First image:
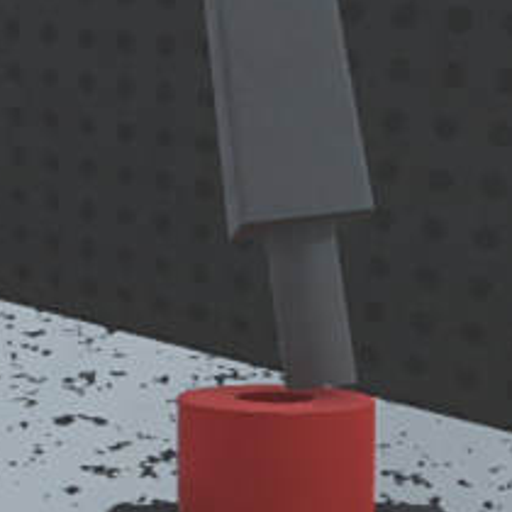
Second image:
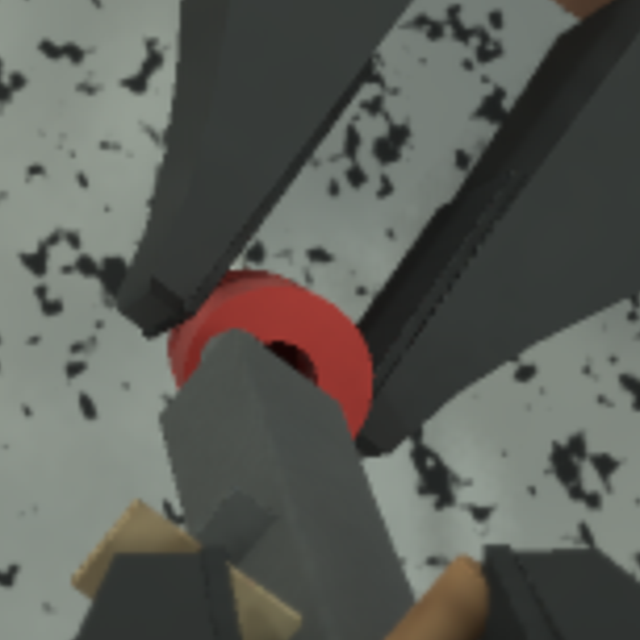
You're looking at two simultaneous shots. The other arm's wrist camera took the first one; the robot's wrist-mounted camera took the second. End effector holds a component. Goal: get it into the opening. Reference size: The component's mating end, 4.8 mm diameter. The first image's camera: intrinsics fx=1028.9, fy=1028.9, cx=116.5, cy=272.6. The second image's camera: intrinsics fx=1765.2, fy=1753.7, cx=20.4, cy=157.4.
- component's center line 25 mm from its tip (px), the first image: (272, 38)
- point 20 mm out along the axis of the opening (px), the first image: (275, 101)
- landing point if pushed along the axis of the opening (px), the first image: (321, 395)
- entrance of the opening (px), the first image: (274, 397)
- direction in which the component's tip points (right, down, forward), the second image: [0.03, -0.18, 0.98]
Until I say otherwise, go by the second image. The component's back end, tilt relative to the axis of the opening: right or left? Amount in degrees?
0°
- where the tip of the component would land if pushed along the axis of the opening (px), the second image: (233, 361)
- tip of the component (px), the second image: (234, 361)
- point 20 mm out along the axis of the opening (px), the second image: (315, 420)
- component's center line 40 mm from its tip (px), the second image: (309, 607)
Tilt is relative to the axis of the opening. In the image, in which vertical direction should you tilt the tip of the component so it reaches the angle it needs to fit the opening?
Down
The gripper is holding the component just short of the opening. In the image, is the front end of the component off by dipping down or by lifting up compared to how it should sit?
up
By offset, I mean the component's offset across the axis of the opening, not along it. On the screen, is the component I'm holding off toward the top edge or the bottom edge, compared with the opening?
top
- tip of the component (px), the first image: (321, 387)
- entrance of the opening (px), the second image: (278, 380)
